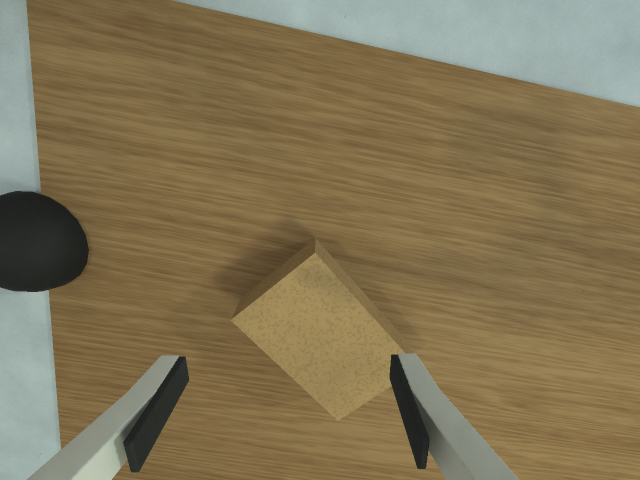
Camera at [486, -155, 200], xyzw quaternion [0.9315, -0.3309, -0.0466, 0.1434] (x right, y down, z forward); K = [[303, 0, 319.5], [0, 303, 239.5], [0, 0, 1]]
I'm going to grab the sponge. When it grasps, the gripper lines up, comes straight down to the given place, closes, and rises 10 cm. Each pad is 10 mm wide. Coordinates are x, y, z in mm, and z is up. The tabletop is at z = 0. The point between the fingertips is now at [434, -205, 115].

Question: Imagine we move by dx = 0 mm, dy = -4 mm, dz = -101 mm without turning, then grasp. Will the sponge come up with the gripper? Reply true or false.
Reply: false
